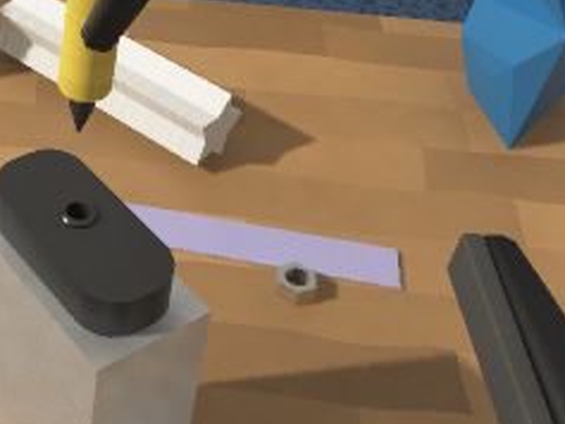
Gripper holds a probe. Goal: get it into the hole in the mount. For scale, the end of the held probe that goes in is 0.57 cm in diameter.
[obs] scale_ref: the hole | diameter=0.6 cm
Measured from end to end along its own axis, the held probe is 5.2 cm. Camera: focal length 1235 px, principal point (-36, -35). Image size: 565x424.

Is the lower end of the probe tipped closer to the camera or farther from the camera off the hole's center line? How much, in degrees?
Farther, 6°
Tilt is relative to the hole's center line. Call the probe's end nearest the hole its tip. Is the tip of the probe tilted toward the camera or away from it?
away
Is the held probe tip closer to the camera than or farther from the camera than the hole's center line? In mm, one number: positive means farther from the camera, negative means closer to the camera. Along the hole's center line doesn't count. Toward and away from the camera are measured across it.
-7.4
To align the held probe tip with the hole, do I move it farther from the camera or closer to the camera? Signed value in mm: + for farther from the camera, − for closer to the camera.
7.4
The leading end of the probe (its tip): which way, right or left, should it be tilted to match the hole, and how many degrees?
Right, 2°
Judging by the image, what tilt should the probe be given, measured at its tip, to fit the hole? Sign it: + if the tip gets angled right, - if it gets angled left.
2°
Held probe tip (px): (78, 131)
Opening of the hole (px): (78, 211)
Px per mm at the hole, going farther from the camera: 2.9
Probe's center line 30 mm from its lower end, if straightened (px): (87, 24)
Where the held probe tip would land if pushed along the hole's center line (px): (69, 232)
